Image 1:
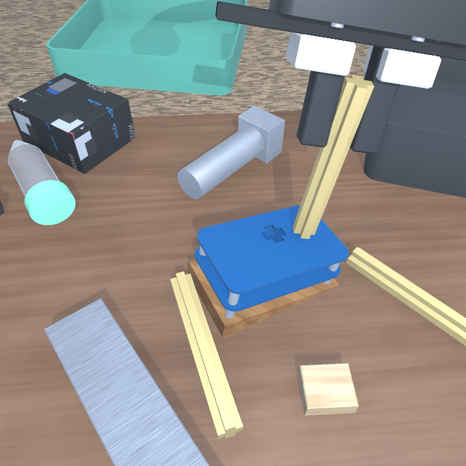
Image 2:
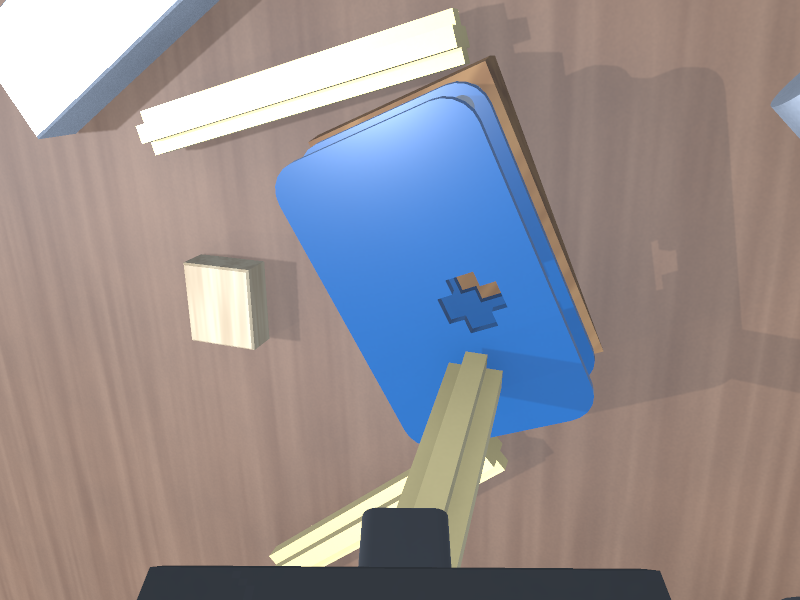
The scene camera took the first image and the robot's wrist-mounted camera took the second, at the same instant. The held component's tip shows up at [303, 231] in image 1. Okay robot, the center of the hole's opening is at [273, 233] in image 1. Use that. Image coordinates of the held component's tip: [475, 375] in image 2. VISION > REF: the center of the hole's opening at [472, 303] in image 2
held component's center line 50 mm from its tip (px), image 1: [330, 159]
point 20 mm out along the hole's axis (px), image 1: [281, 207]
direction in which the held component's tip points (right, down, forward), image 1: [-0.16, 0.72, 0.68]
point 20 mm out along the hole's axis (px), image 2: [454, 353]
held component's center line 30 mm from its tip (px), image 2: [448, 467]
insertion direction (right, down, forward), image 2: [0.25, -0.47, 0.85]
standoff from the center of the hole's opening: 2.4 mm
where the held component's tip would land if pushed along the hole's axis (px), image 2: [476, 369]
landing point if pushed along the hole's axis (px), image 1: [302, 234]
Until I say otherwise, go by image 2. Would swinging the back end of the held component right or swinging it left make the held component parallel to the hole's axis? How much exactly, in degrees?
0 degrees
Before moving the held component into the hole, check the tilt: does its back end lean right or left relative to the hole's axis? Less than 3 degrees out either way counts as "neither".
neither
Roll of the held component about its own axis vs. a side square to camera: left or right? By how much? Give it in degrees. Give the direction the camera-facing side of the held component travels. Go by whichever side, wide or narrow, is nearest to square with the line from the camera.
left, 10 degrees
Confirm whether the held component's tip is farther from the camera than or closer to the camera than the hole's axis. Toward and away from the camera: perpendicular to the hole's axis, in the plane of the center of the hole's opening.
farther
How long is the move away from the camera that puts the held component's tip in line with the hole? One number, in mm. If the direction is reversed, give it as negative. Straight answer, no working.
-16.3
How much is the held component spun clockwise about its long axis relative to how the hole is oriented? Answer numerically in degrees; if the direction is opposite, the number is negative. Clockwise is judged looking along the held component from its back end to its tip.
27
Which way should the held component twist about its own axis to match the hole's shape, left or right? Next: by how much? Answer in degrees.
left, 27 degrees
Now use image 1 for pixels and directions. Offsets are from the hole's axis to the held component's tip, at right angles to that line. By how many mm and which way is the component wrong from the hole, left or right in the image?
15.5 mm right
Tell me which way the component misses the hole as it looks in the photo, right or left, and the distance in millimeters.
Right, 15.5 millimeters
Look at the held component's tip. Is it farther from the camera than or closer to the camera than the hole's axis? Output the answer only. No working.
farther
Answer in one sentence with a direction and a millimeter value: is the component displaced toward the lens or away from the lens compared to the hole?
It is displaced 7.5 mm away from the lens.
